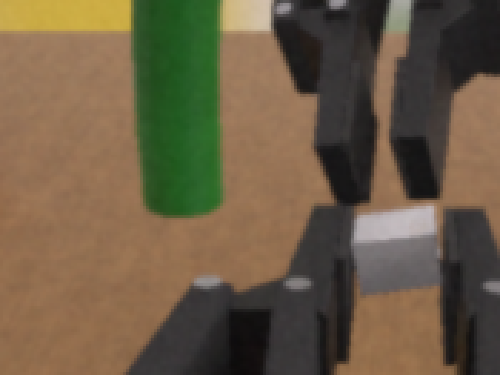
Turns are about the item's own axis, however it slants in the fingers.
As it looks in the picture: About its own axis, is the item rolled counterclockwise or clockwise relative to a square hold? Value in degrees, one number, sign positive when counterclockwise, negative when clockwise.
9.1
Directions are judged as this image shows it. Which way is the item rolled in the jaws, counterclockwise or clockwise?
counterclockwise
